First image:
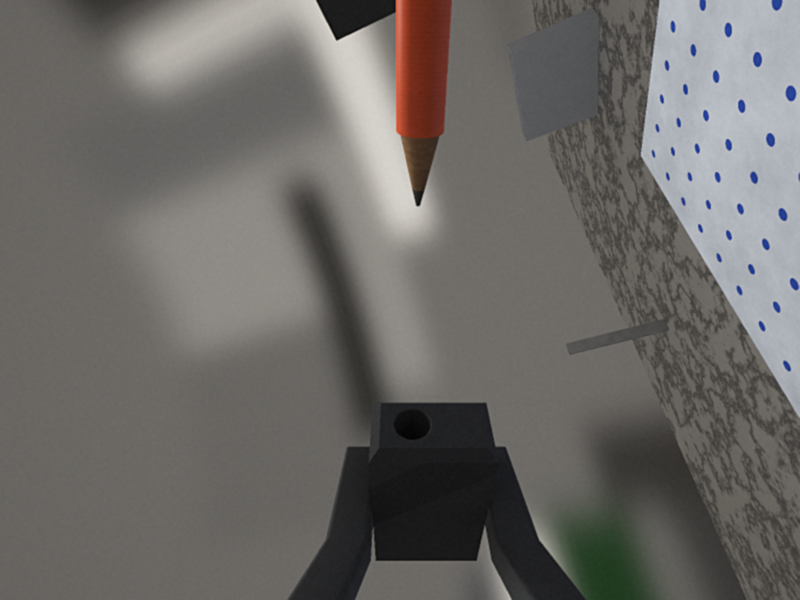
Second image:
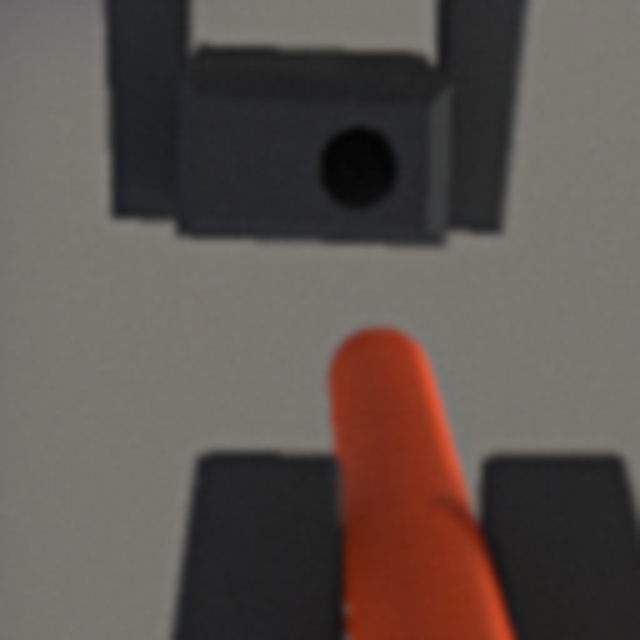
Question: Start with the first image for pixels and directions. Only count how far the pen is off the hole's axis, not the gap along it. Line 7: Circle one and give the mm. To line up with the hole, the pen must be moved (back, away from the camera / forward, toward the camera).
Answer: Forward, toward the camera, 7.8 mm

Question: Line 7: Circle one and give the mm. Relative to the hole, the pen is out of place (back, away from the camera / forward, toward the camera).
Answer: Back, away from the camera, 7.8 mm

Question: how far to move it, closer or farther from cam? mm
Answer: closer, 7.8 mm
